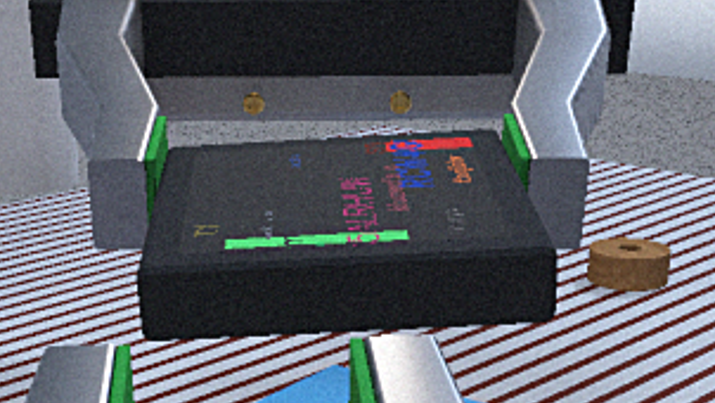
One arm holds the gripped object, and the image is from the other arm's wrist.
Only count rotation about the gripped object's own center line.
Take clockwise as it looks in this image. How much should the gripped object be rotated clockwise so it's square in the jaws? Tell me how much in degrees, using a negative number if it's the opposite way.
3
